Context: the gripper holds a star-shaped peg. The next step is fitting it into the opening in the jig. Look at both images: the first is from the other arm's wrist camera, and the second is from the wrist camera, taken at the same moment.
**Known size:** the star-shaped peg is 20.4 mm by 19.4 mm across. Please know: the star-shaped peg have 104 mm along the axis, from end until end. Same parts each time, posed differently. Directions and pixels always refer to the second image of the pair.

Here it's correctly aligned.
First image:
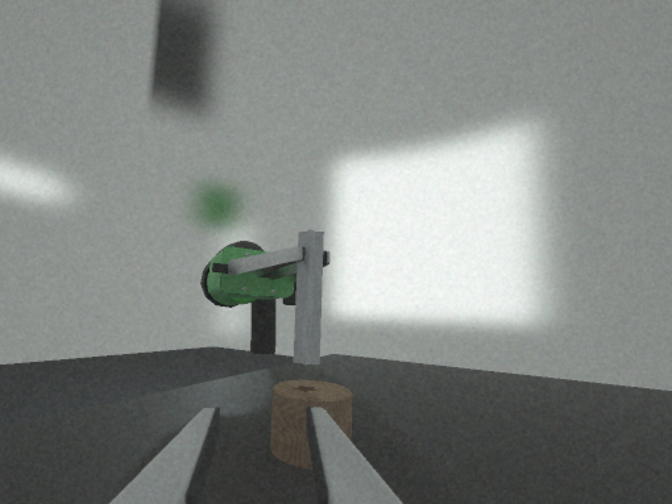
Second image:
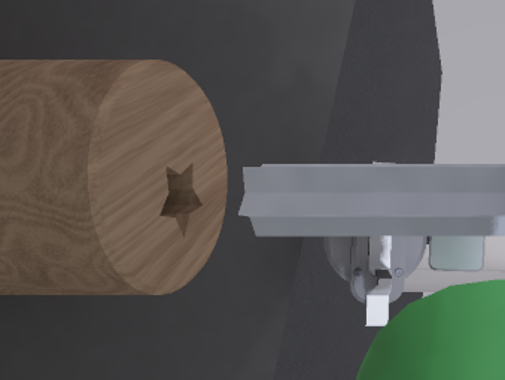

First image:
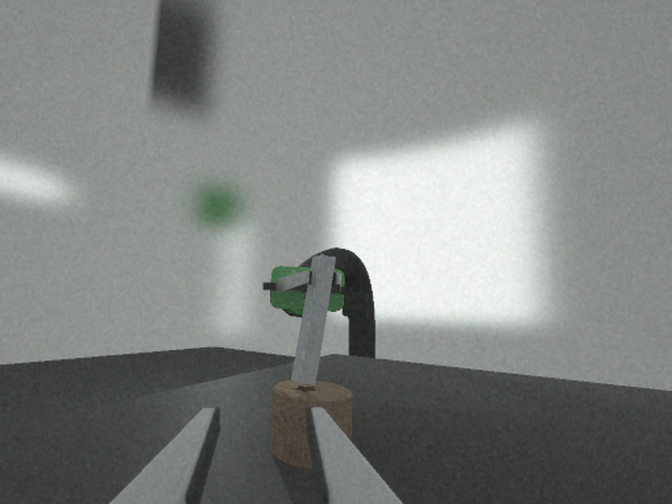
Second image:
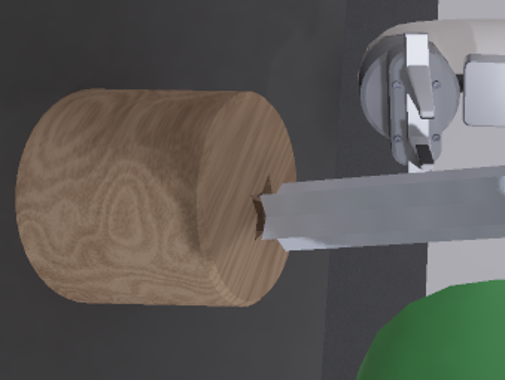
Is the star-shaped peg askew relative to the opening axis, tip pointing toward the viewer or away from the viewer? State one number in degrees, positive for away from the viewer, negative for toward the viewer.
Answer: 9
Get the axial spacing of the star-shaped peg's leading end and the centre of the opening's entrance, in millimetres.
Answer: 4 mm
